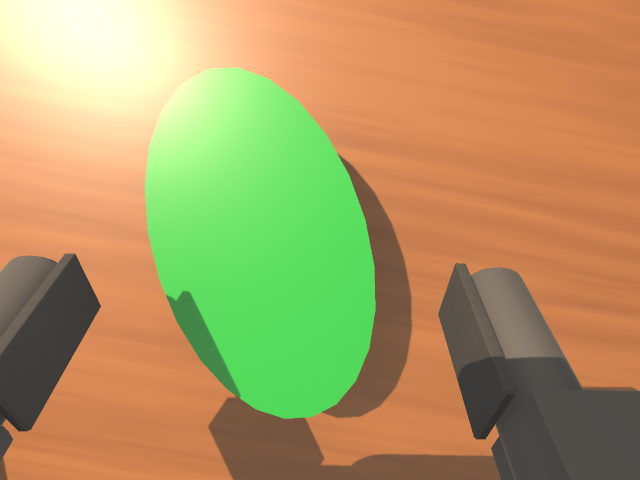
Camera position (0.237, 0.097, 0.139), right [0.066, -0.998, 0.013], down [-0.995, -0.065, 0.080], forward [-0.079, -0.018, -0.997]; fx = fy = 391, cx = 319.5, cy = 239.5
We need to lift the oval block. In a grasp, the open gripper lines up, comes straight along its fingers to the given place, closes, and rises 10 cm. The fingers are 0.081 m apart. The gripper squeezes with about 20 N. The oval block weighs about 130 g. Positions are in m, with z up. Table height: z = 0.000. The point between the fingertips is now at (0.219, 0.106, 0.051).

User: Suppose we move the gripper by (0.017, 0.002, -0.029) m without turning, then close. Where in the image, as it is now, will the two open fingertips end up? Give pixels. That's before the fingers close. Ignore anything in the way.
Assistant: (140, 206) and (411, 213)

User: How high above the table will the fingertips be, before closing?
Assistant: 0.022 m

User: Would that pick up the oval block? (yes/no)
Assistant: yes

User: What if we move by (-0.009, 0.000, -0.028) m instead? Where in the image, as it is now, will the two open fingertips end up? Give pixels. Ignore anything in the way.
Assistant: (142, 293) and (412, 299)

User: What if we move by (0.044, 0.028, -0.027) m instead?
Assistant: (49, 105) and (333, 114)

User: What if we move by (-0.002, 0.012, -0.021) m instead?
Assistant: (89, 272) and (377, 279)
